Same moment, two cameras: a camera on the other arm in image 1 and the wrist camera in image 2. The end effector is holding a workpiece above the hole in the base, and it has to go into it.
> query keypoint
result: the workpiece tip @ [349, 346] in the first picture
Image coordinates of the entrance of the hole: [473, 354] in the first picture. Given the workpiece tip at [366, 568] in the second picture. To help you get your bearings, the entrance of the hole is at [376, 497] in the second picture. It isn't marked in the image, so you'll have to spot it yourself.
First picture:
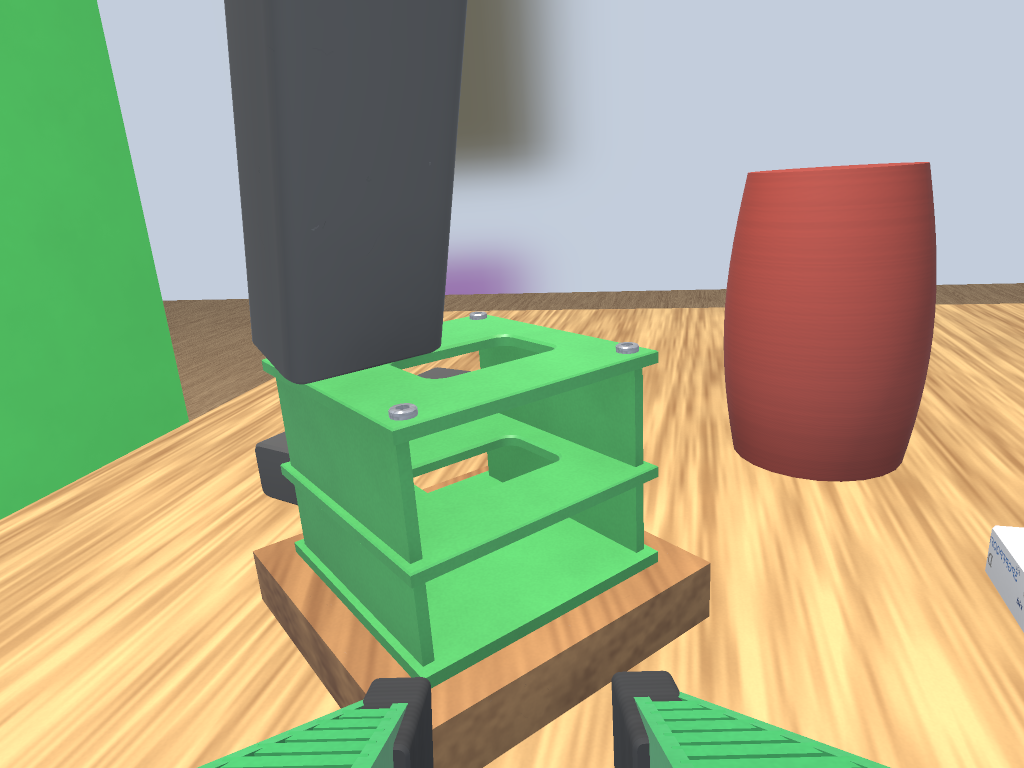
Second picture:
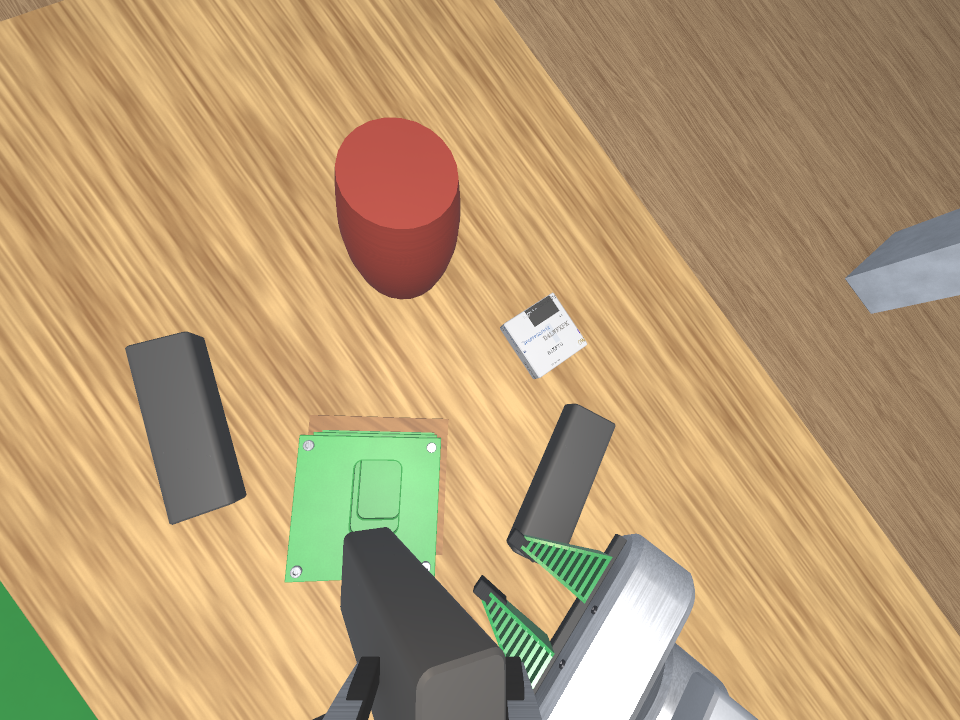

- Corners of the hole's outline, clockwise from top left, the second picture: [355, 460], [401, 461], [397, 534], [349, 535]
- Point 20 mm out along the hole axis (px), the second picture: [372, 506]
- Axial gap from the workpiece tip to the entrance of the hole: 8.7 mm
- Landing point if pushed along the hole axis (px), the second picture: [368, 561]
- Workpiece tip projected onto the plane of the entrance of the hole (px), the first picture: [354, 381]
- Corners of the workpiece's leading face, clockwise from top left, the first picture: [254, 341], [393, 313], [440, 350], [295, 387]
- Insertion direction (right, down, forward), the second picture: [-0.18, 0.14, 0.97]
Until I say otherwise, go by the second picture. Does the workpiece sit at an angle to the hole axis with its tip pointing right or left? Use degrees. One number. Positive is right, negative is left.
-16
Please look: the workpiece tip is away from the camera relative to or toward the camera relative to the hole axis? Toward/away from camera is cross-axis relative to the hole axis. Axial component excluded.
Away
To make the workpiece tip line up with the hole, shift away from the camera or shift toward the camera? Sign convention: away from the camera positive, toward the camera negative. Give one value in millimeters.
-33.0
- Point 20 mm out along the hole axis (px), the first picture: [467, 279]
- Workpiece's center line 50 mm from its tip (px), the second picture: [391, 613]
